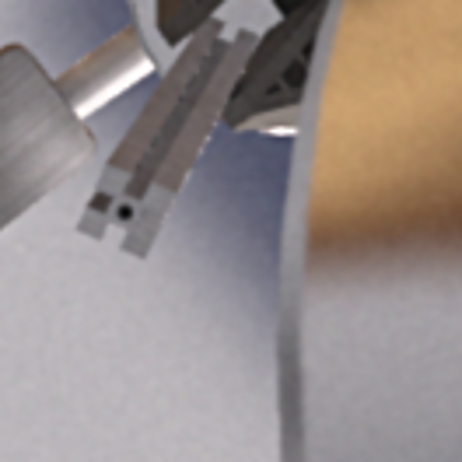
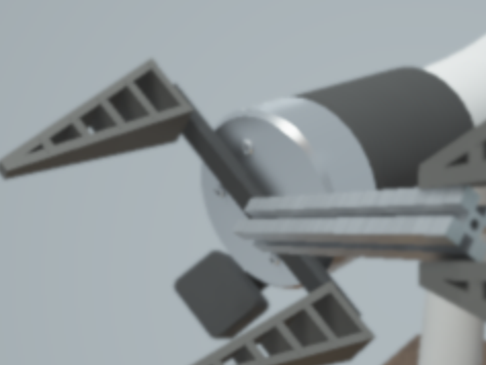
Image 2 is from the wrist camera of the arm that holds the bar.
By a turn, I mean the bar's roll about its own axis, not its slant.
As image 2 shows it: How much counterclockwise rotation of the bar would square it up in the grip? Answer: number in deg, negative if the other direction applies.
30
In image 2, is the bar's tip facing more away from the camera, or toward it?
Away
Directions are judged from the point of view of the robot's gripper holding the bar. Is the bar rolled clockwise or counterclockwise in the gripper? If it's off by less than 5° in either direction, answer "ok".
Clockwise
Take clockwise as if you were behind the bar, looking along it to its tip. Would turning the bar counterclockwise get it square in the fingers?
Yes
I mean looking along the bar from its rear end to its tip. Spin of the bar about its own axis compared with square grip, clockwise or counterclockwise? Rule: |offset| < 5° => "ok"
Clockwise
